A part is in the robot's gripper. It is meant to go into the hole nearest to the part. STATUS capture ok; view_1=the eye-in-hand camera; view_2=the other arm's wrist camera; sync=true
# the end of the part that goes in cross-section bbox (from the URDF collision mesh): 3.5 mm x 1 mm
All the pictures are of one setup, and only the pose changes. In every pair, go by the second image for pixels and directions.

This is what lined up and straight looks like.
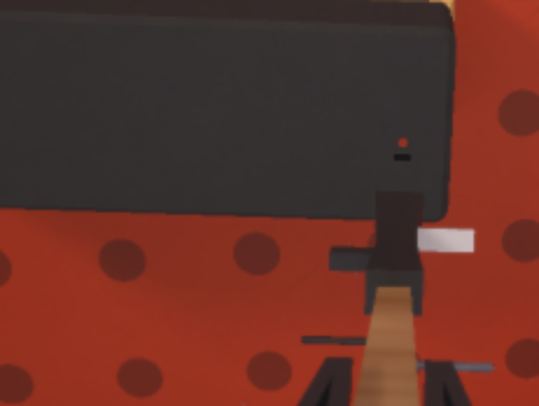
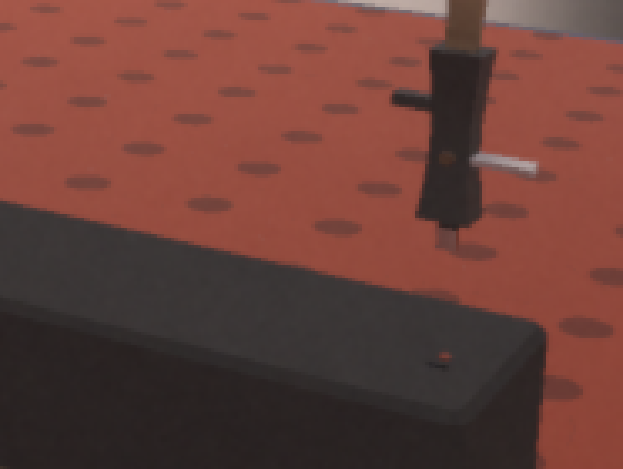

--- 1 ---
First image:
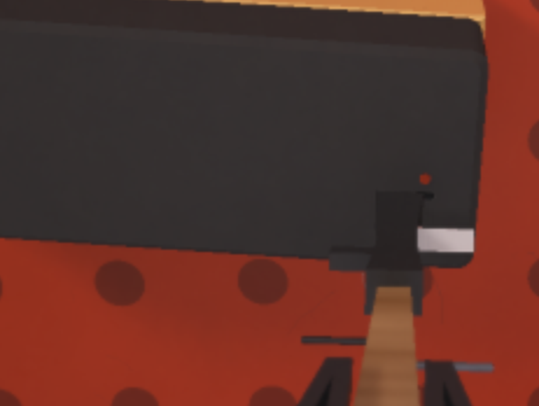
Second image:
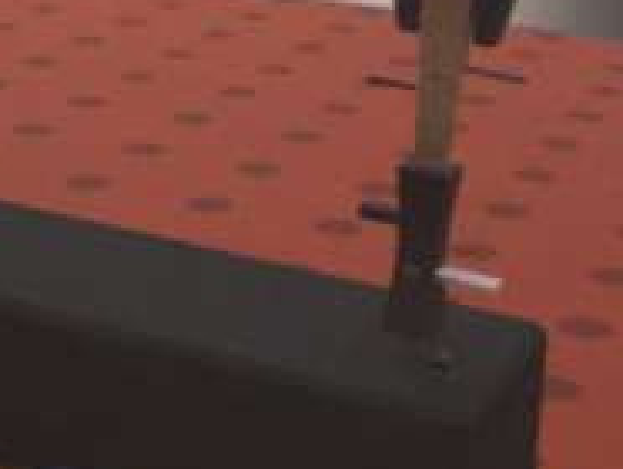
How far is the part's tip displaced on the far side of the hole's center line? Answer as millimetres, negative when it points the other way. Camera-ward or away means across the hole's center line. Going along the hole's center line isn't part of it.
1.0
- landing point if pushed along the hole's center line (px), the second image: (409, 360)
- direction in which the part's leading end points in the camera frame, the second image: [-0.09, 0.97, 0.21]
